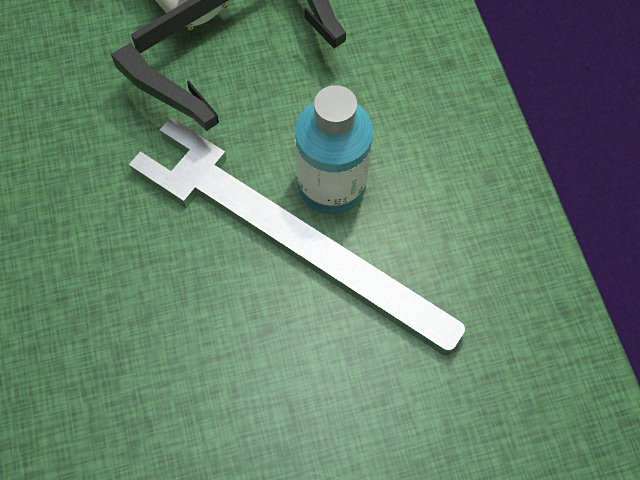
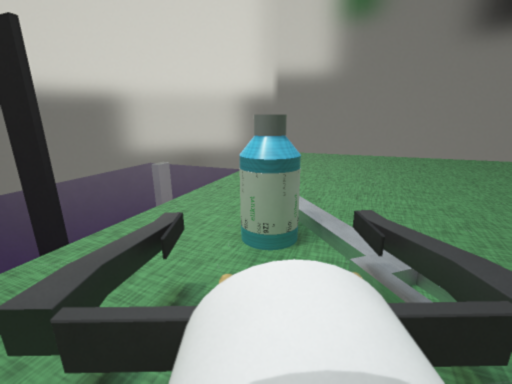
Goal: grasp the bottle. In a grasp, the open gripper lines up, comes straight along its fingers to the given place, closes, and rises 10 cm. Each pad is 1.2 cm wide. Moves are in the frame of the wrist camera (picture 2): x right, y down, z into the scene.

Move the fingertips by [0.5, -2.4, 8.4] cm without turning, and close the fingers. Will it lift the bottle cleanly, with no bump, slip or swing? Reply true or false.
true

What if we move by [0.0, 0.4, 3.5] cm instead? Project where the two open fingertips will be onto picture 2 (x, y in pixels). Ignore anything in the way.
[196, 221] and [336, 219]

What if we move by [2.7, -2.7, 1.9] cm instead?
[228, 180] and [380, 179]

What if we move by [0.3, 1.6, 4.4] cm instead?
[202, 233] and [336, 232]

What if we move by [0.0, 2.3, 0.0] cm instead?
[184, 256] and [353, 254]

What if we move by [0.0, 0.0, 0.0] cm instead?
[184, 220] and [353, 218]

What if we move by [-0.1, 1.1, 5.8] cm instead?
[200, 225] and [326, 224]

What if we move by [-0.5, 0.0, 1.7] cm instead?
[183, 218] and [337, 216]

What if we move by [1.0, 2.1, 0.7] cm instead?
[201, 251] and [363, 249]
